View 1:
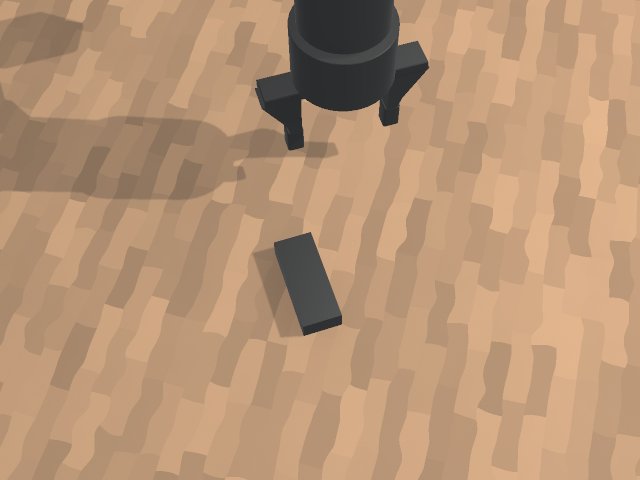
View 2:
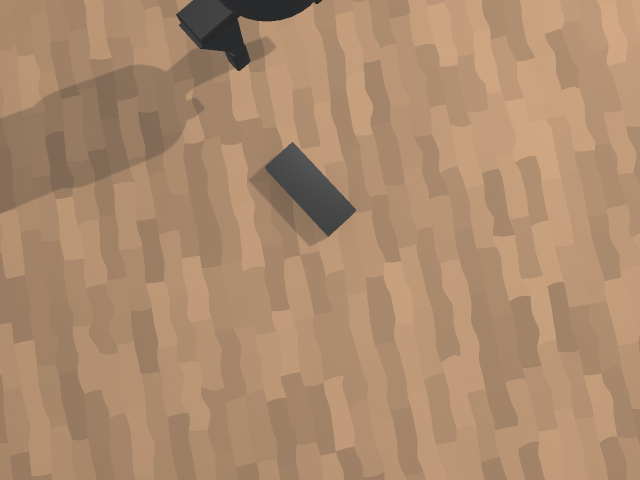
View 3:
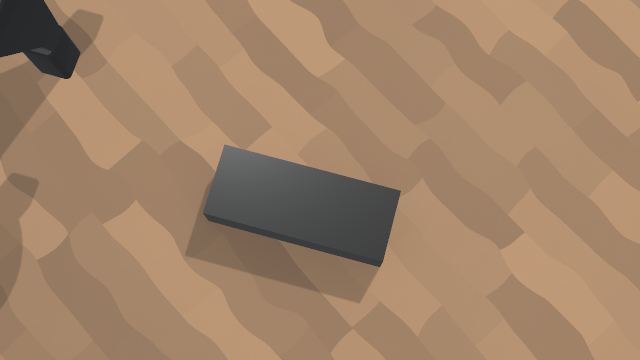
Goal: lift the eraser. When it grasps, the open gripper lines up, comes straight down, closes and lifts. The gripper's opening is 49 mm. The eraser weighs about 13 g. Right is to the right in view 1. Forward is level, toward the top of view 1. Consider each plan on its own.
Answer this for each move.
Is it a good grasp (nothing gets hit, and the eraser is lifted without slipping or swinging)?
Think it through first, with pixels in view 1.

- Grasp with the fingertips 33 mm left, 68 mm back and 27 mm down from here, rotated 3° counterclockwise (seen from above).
Open fingertips: [246, 265] and [325, 240]
Their height above the table: 7 mm
Way in: clear.
The fingers overlap it by 5 mm from their tips.
Width at the pads: 23 mm
Once gripped, the pads press on it head-on.
Weight: about 13 g
Center of mass: [307, 283], 22 mm horizontally from the middle of where it's gripped
The pads can hold that.
Answer: Yes

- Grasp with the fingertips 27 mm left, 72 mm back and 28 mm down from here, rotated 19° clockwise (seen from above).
Open fingertips: [253, 258] and [337, 260]
Their height above the table: 6 mm
Way in: clear.
The fingers overlap it by 7 mm from their tips.
Width at the pads: 26 mm
Once gripped, the pads press on it about 15° from head-on.
Weight: about 13 g
Center of mass: [307, 283], 17 mm horizontally from the middle of where it's gripped
The pads can hold that.
Answer: Yes

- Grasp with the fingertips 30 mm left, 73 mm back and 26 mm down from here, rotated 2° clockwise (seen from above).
Open fingertips: [249, 269] and [331, 250]
Their height above the table: 8 mm
Way in: clear.
The fingers overlap it by 5 mm from their tips.
Width at the pads: 23 mm
Once gripped, the pads press on it about 5° from head-on.
Weight: about 13 g
Center of mass: [307, 283], 17 mm horizontally from the middle of where it's gripped
The pads can hold that.
Answer: Yes

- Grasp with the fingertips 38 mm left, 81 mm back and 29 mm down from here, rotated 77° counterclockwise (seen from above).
Open fingertips: [274, 237] and [278, 312]
Their height above the table: 5 mm
Way in: clear.
The fingers overlap it by 8 mm from their tips.
They meet a corner or a slope.
That's too steep for friction to hold.
Answer: No

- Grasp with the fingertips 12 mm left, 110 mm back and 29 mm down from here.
Open fingertips: [280, 330] and [363, 306]
Their height above the table: 5 mm
Way in: clear.
The fingers overlap it by 7 mm from their tips.
Width at the pads: 22 mm
Once gripped, the pads press on it head-on.
Weight: about 13 g
Center of mass: [307, 283], 24 mm horizontally from the middle of where it's gripped
The pads can hold that.
Answer: Yes
